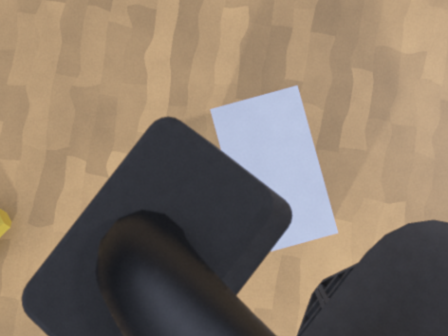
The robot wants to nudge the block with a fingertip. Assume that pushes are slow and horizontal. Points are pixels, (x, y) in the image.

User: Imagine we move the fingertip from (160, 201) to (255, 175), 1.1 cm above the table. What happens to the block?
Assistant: It slides along with almost no turn.
